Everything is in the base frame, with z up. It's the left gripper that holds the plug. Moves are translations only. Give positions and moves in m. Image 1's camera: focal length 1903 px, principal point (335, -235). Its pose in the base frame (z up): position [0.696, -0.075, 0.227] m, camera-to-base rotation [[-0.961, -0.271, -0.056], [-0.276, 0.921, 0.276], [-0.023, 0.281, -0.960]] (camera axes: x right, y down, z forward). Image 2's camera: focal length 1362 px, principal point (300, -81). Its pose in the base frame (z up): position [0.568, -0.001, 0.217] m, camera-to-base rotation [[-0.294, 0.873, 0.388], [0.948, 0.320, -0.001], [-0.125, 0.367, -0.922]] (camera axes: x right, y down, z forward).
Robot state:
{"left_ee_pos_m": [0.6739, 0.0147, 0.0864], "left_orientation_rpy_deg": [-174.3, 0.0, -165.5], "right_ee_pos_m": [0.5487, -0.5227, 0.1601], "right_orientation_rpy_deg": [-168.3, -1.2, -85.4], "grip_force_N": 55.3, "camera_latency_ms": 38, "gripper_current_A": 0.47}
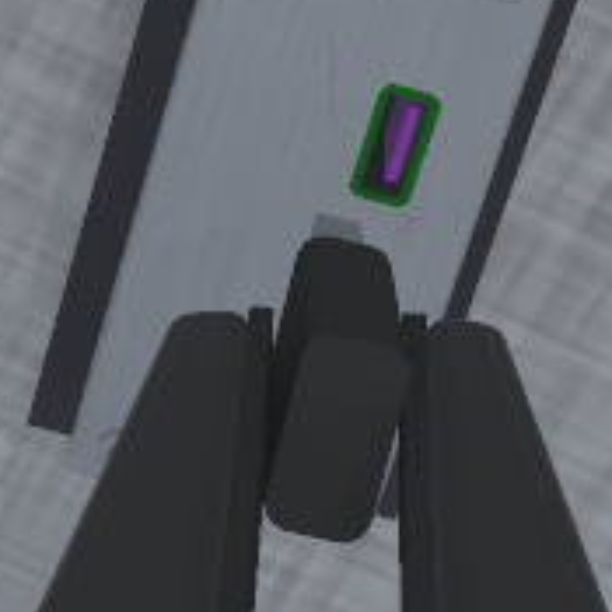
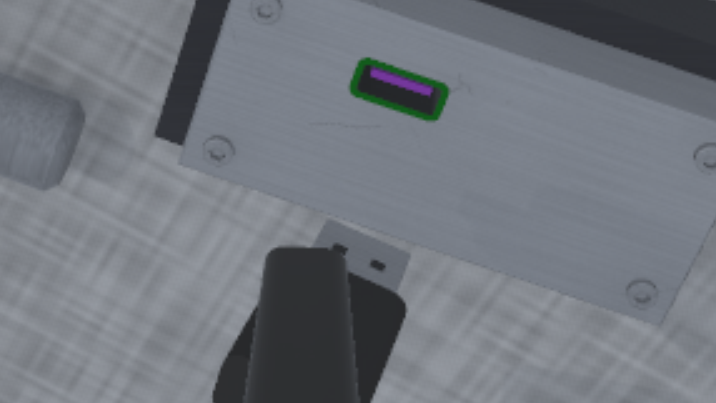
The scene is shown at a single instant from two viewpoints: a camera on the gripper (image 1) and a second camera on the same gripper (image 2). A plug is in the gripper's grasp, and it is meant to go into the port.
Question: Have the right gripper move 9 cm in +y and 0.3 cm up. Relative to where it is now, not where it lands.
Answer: [0.0000, 0.0900, 0.0030]
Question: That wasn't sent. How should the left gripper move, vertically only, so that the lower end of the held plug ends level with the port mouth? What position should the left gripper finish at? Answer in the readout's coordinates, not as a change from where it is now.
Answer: [0.6739, 0.0147, 0.0553]
